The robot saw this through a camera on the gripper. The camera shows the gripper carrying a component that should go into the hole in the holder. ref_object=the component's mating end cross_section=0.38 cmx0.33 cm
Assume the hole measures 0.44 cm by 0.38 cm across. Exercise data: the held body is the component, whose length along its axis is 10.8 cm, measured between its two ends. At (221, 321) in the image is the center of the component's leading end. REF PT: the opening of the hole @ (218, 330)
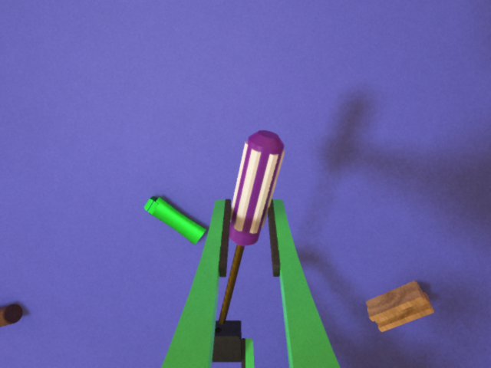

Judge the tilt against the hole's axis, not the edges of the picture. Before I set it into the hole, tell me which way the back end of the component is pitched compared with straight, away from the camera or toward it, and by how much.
Toward the camera by 12.4°
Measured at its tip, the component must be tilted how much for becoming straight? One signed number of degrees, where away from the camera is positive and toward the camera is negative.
-12.4°
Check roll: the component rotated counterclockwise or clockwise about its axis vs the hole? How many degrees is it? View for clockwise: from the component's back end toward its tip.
Hard to tell from this view: probably between 14.0° counterclockwise and 60.0° counterclockwise. A closer look or another angle would help.
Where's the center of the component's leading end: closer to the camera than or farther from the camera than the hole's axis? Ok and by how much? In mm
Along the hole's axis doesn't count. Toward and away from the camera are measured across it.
closer, 0.3 mm
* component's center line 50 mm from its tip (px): (239, 251)
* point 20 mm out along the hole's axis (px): (216, 298)
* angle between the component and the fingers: 93.9°
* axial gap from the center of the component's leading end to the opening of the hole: 5.5 mm
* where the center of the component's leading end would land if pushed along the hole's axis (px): (222, 330)
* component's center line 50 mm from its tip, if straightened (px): (218, 237)
